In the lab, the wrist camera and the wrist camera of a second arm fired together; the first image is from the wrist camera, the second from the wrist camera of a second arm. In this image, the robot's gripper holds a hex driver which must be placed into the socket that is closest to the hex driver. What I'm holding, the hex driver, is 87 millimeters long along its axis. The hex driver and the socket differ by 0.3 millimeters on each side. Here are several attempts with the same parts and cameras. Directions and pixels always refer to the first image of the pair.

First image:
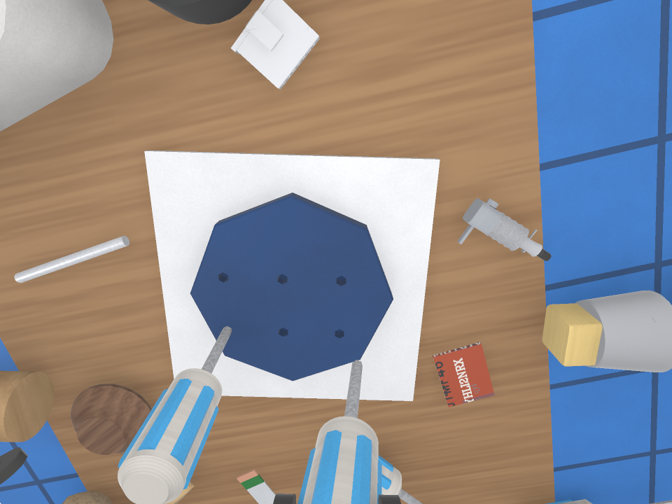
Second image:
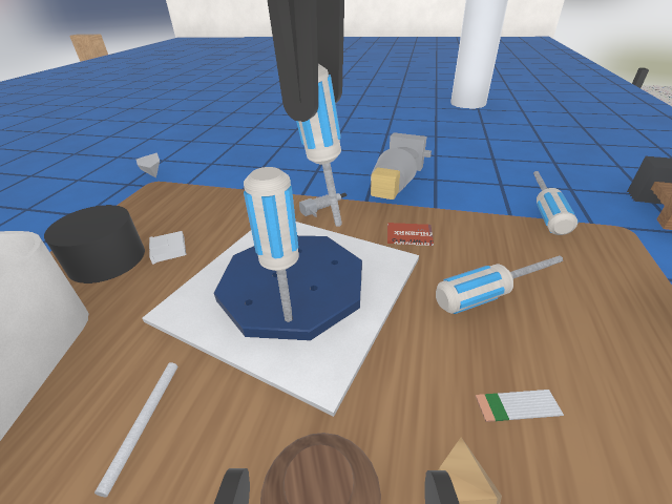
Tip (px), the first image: (357, 364)
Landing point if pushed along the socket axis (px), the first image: (355, 333)

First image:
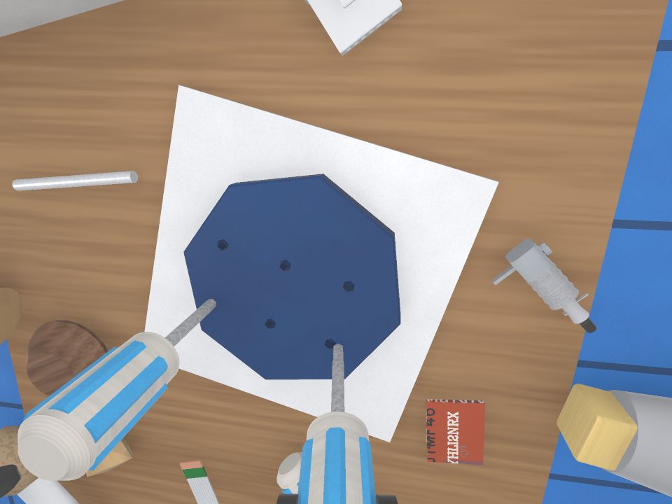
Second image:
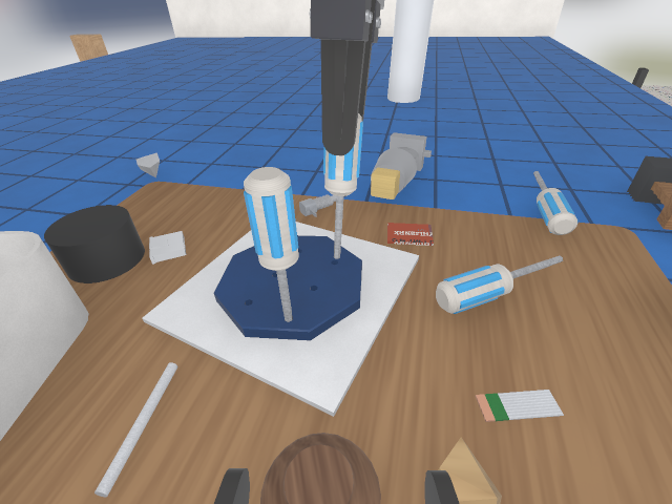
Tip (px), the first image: (338, 347)
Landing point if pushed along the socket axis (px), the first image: (338, 346)

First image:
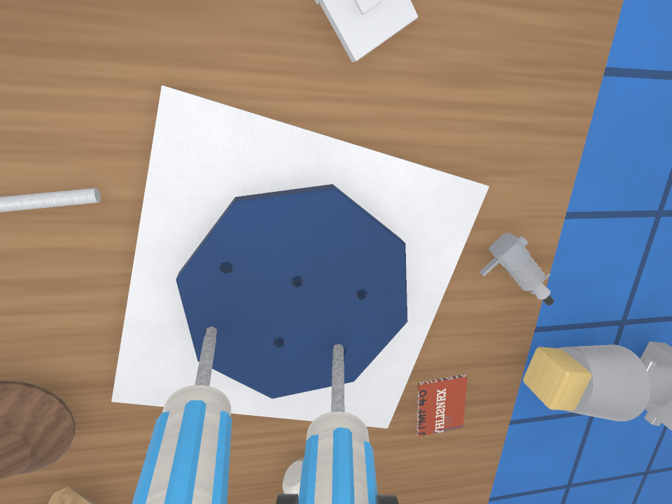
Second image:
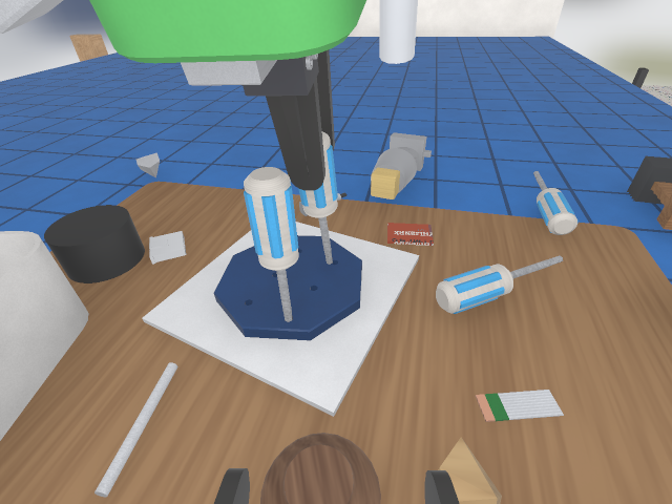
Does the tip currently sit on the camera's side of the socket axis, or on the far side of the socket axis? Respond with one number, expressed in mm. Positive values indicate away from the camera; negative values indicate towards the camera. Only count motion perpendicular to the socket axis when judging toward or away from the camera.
-3.2
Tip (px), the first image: (338, 347)
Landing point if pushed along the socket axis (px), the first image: (337, 346)

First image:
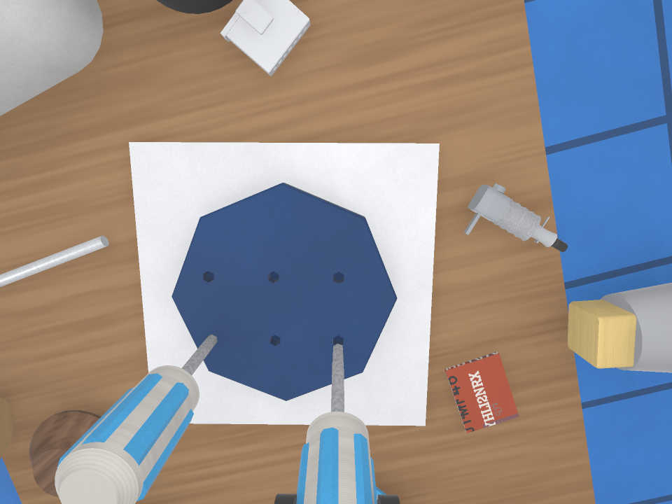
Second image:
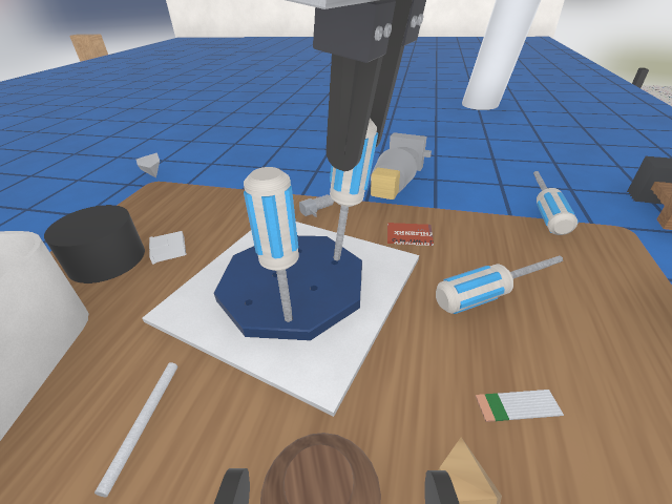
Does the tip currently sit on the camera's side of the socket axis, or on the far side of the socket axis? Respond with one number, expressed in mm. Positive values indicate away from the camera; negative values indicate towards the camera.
1.4
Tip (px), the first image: (338, 347)
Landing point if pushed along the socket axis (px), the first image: (338, 344)
